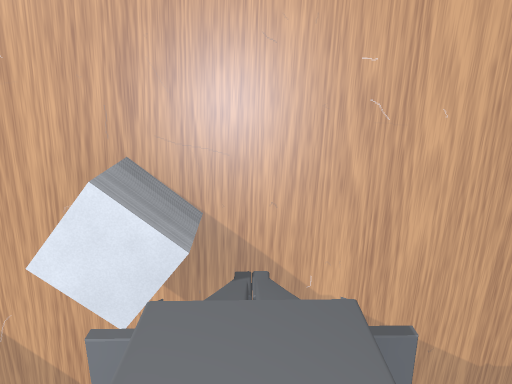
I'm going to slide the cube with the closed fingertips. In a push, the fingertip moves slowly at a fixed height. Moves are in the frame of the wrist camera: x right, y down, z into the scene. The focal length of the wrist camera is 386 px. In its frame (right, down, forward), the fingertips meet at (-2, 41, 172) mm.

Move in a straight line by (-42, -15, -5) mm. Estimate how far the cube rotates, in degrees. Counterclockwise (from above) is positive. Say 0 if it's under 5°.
0

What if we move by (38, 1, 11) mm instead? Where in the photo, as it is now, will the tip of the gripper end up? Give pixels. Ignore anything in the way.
(332, 280)
